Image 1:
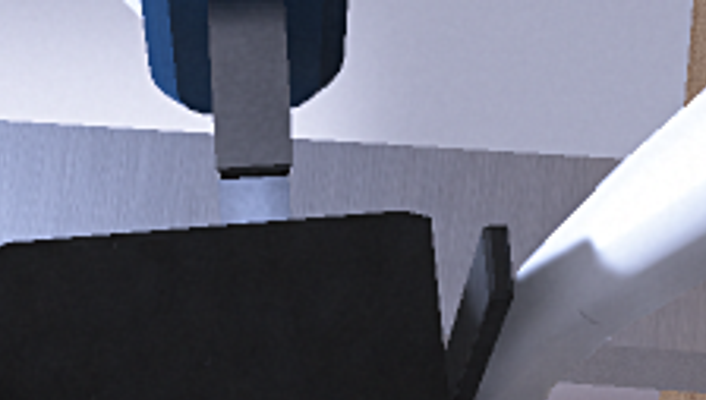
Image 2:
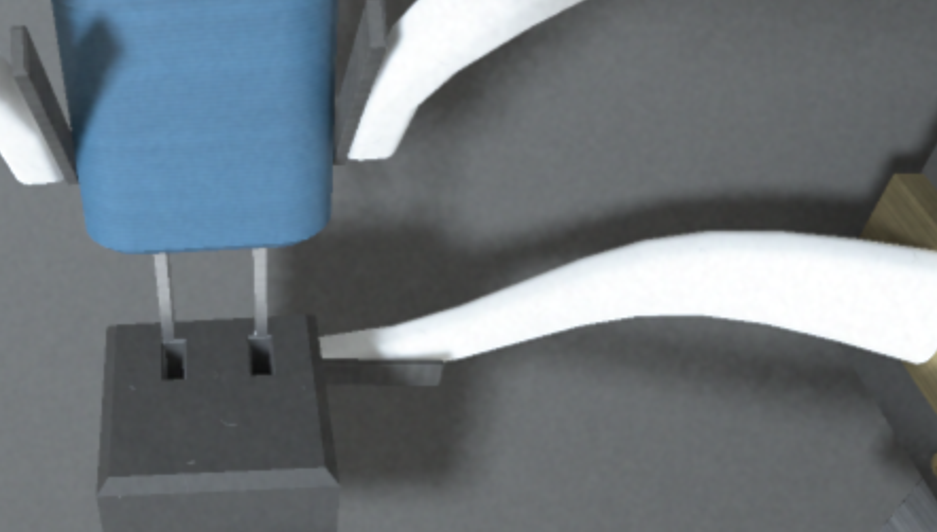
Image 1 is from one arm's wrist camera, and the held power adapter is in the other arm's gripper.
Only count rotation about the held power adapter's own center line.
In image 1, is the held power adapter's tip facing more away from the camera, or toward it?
Toward
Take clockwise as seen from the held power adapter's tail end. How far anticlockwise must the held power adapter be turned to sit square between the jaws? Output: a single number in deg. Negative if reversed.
+1.4
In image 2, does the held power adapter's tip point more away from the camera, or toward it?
Away
